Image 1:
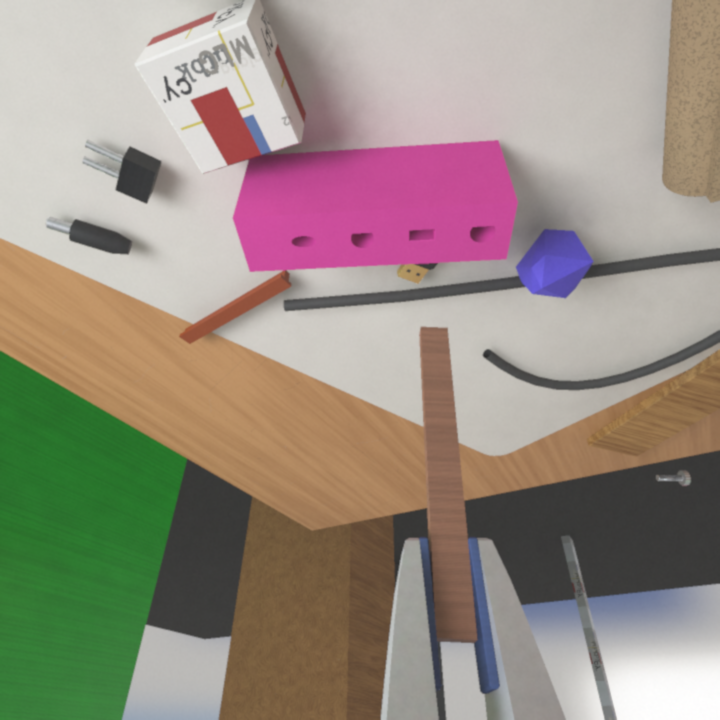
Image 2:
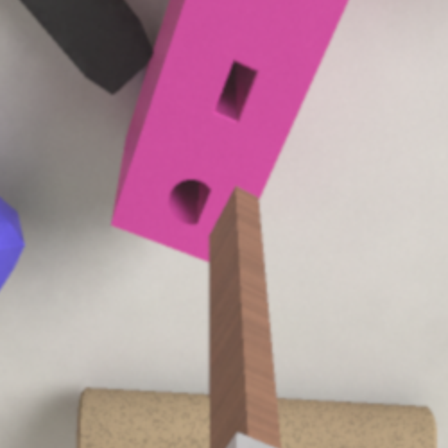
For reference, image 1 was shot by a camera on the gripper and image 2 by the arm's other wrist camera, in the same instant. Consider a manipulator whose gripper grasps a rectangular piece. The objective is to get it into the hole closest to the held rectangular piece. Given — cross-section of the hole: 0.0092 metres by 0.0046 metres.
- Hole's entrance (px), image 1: (422, 235)
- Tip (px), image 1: (433, 331)
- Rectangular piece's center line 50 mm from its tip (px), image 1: (443, 480)
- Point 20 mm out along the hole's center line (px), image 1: (425, 272)
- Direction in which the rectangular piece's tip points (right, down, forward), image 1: [0.04, -0.78, 0.62]
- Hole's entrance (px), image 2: (235, 92)
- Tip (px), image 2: (233, 217)
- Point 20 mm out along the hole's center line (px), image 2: (236, 138)
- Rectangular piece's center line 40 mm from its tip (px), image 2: (240, 374)
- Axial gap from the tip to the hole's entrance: 46.8 mm
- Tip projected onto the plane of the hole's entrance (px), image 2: (231, 93)
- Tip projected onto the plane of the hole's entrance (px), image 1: (423, 236)

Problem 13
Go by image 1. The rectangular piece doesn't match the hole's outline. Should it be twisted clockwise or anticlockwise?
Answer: anticlockwise

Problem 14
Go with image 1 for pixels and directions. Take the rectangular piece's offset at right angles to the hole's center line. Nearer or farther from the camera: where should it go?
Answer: nearer

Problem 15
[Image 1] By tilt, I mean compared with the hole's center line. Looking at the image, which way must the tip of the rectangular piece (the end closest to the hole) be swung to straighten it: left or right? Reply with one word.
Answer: left

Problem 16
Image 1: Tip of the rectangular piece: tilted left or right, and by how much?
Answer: Right by 1.5°
